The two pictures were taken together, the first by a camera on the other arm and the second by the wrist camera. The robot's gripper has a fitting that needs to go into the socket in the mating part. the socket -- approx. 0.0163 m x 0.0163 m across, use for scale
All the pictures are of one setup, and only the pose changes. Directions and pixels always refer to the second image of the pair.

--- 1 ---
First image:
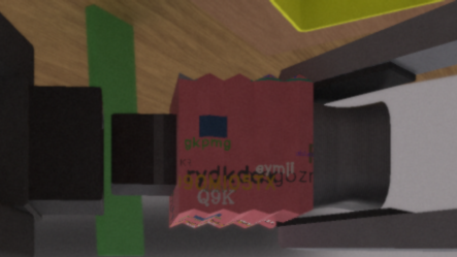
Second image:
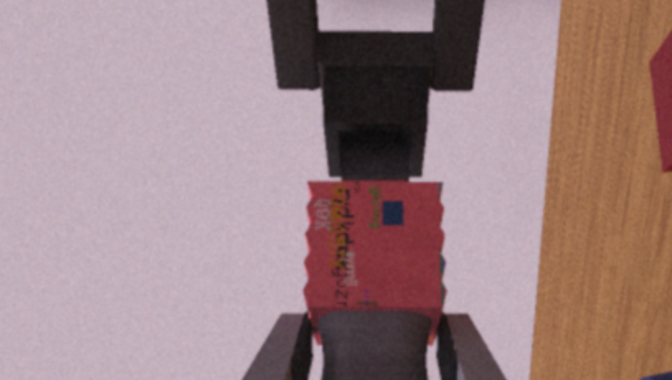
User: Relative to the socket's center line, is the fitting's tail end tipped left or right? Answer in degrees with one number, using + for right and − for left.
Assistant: 0

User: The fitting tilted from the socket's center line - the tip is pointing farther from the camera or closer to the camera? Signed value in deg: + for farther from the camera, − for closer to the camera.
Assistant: 0

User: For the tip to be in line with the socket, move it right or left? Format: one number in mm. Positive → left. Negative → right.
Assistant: 0.0

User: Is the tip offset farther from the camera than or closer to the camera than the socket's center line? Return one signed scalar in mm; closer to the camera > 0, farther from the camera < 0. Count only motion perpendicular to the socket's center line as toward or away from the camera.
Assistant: 0.0
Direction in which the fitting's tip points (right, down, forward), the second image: [0.00, -0.93, 0.37]

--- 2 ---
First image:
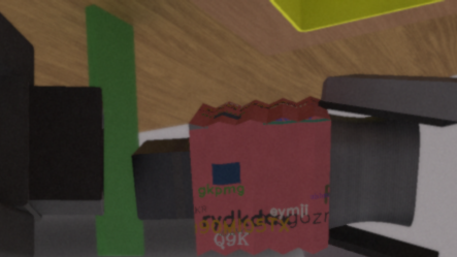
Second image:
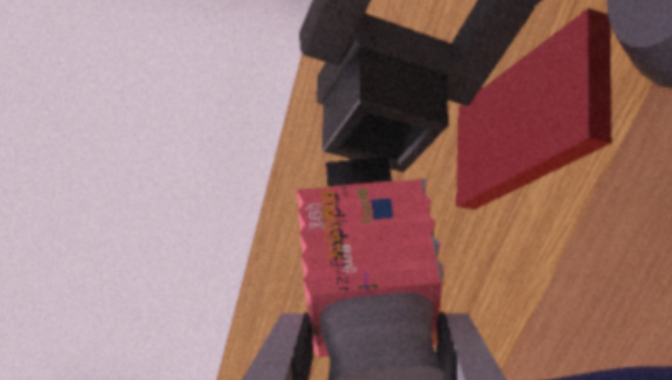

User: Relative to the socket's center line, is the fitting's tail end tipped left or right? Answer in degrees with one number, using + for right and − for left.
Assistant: +6

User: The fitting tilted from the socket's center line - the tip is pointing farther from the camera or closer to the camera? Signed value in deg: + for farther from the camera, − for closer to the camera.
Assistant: +13

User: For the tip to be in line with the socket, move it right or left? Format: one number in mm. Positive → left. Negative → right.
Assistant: -6.6

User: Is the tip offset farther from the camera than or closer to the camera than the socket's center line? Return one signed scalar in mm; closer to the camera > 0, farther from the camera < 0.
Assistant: -5.0
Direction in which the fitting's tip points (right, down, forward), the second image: [-0.12, -0.82, 0.57]
